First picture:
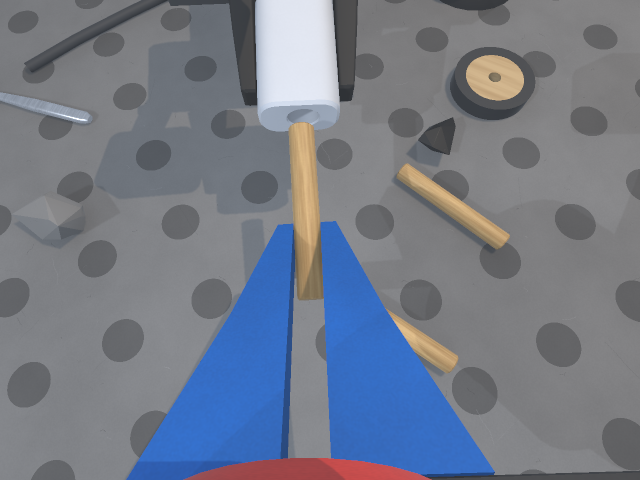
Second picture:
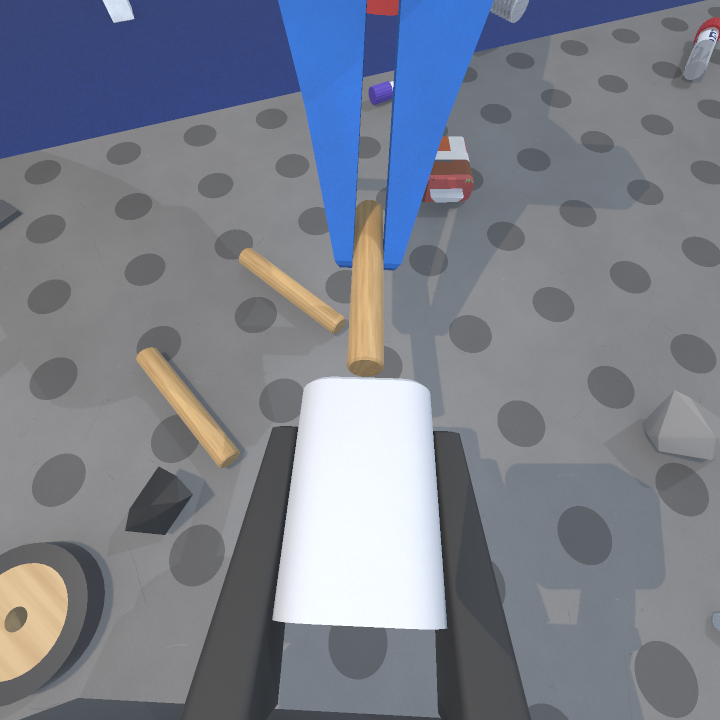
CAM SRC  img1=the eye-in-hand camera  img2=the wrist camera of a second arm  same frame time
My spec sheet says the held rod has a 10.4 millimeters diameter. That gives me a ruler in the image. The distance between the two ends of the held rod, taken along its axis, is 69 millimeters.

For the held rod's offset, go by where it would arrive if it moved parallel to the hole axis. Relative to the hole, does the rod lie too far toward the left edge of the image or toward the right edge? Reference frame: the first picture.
It lies too far toward the left edge.
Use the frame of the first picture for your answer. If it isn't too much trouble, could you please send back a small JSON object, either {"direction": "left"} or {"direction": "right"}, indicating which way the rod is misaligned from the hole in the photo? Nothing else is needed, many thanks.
{"direction": "left"}
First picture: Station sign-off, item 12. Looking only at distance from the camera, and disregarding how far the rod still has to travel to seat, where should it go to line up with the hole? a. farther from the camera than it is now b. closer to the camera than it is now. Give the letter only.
a
